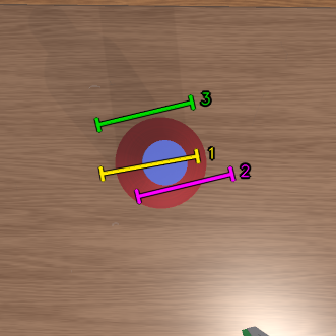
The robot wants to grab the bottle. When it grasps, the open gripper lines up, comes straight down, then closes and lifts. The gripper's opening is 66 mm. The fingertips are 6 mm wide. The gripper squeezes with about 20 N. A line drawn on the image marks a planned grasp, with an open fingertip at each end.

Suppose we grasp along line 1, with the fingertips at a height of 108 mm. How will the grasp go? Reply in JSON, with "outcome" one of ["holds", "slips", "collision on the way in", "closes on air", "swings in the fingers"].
{"outcome": "holds"}
